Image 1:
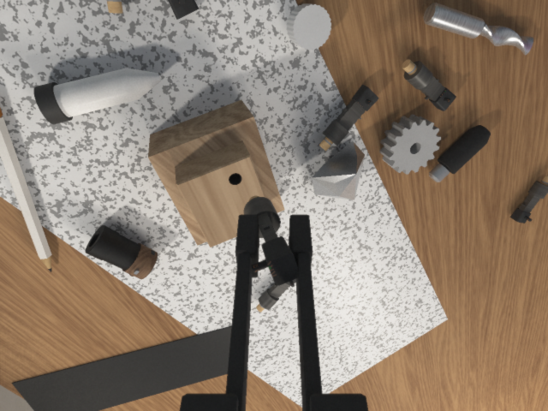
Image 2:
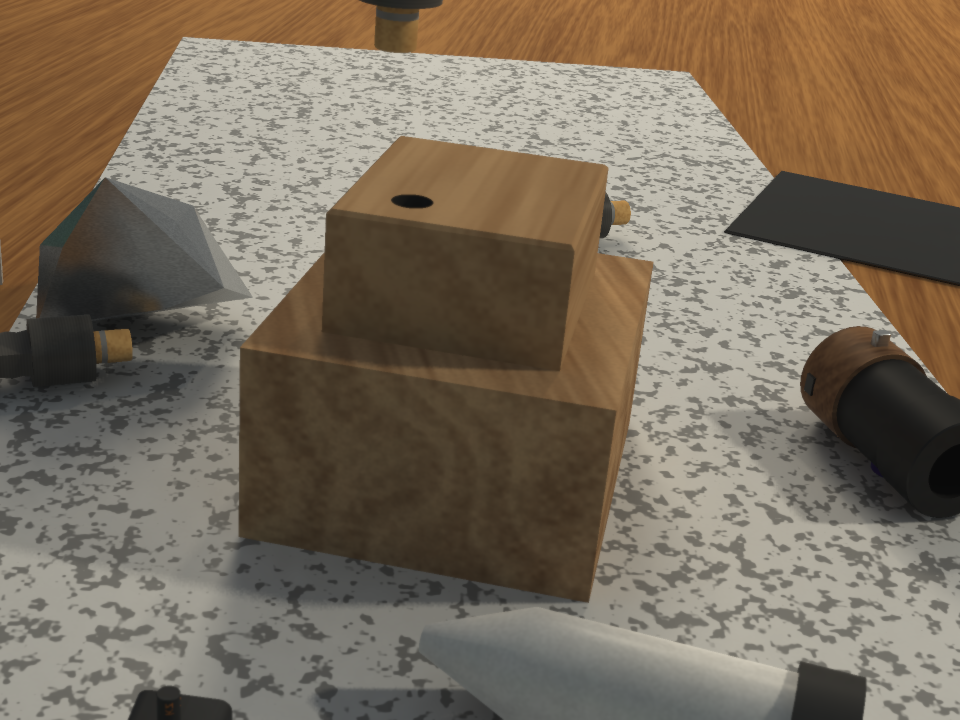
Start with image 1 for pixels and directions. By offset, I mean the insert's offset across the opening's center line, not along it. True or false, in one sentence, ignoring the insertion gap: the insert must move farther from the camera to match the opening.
False, it must not move farther from the camera.

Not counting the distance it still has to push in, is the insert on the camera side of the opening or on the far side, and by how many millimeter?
On the far side, 2 mm.

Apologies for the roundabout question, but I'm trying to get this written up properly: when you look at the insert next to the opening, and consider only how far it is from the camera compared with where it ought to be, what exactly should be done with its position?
Move it closer to the camera

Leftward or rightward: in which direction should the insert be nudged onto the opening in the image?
Leftward
